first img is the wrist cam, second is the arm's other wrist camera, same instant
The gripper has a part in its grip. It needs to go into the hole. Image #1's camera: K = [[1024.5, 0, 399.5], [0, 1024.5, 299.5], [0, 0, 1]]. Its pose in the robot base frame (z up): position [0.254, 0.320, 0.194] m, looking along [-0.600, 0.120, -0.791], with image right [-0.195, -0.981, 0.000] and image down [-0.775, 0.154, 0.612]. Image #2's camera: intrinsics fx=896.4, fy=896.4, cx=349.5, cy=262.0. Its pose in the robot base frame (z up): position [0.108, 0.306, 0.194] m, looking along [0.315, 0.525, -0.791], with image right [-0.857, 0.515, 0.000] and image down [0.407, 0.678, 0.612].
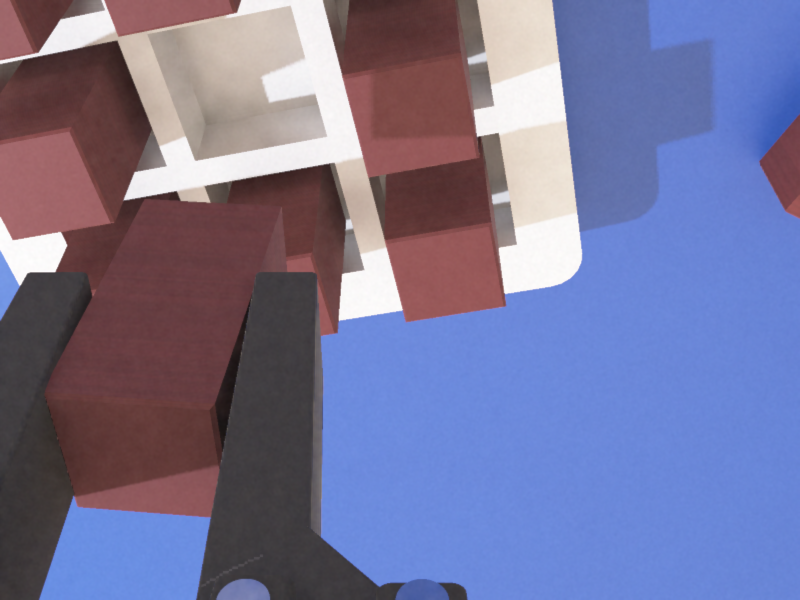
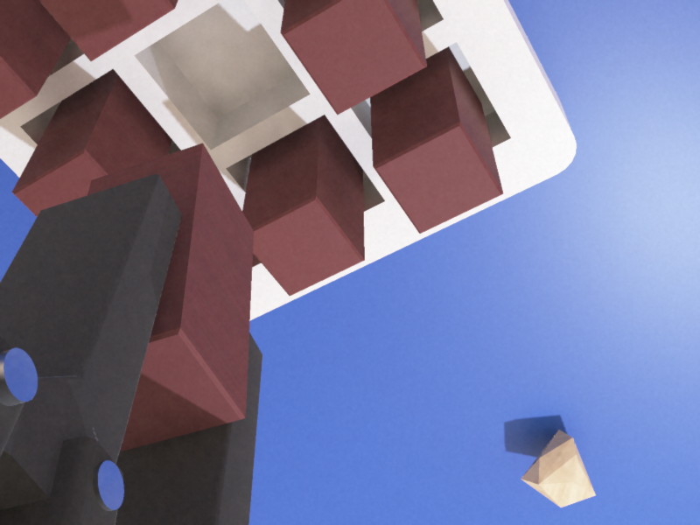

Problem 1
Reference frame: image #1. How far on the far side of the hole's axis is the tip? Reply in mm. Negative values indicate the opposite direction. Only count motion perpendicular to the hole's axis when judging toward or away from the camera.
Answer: -1.3

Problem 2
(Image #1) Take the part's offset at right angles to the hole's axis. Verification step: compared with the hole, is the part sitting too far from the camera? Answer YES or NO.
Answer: NO

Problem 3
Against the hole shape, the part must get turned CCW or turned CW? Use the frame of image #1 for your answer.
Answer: CCW

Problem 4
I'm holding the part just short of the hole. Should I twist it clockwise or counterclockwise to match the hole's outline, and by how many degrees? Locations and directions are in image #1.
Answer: Counterclockwise, 11.6 degrees.

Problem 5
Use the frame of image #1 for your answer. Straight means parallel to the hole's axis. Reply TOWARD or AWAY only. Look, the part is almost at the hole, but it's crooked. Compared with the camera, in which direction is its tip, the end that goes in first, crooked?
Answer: TOWARD

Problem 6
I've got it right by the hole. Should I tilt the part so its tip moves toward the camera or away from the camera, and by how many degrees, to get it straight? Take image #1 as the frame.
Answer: Tip away from the camera, 2.7°

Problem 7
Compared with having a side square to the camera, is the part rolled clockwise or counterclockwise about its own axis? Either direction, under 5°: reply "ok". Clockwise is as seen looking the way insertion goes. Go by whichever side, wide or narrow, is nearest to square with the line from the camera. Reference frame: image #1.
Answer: counterclockwise

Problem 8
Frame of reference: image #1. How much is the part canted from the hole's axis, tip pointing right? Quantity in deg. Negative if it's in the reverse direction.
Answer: 5.0

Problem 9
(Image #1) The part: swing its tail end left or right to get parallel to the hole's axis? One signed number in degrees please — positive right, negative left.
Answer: 5.0
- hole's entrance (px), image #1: [240, 87]
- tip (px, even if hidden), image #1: [221, 256]
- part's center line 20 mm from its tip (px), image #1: [185, 347]
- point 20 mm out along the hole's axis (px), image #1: [226, 139]
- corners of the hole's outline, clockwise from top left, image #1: [147, 34], [290, 5], [327, 136], [194, 161]
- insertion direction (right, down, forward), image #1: [0.00, -0.61, 0.79]
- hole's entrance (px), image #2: [223, 75]
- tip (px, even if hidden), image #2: [175, 204]
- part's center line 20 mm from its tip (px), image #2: [162, 290]
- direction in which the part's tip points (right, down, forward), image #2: [-0.05, -0.68, 0.73]
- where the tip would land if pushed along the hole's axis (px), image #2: [215, 58]
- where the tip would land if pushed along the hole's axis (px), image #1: [261, 87]

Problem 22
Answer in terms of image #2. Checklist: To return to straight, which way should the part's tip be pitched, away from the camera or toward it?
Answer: The tip should be pitched 3.8° away from the camera.

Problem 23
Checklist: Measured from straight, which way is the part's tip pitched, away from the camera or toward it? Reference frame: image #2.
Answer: The tip is pitched 3.8° toward the camera.
